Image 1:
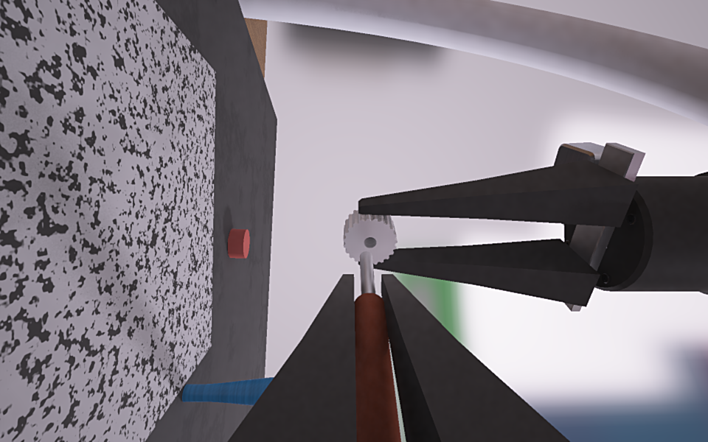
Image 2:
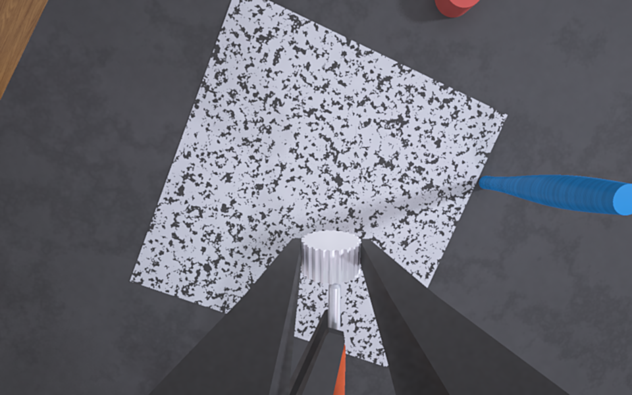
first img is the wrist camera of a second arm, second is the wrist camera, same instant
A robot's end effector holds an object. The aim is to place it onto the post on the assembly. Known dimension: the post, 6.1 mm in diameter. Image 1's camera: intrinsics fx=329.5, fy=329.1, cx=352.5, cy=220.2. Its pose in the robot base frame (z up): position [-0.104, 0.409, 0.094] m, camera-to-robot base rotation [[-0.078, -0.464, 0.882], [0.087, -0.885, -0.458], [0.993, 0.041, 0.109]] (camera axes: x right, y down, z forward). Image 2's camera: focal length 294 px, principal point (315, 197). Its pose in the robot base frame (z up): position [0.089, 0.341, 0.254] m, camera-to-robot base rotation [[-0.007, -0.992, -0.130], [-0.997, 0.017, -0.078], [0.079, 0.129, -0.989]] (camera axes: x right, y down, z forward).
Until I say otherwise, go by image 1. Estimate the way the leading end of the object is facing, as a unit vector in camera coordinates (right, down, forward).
[0.00, 0.46, -0.89]

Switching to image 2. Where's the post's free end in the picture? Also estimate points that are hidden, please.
(334, 283)

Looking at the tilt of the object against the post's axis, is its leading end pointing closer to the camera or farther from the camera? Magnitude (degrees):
0 degrees

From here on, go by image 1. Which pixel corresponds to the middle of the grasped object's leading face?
(370, 242)

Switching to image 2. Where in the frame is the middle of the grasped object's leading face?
(330, 270)

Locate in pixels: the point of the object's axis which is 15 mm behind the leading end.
(330, 240)

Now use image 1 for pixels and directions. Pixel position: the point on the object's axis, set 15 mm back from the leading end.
(368, 228)

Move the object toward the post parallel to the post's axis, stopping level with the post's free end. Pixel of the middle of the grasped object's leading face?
(371, 251)

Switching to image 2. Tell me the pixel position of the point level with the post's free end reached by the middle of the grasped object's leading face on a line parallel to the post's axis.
(330, 285)

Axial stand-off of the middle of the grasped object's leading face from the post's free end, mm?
8.1 mm

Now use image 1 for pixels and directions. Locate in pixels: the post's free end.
(365, 255)

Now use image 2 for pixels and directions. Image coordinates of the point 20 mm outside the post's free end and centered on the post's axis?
(335, 244)

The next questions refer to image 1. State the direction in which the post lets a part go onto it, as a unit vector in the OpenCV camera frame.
[0.00, 0.46, -0.89]

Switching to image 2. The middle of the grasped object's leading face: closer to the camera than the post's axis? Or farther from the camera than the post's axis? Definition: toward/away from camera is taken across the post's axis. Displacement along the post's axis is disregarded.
Closer

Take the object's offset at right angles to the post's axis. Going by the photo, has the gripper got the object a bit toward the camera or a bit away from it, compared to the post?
A bit toward the camera, 2.5 mm.
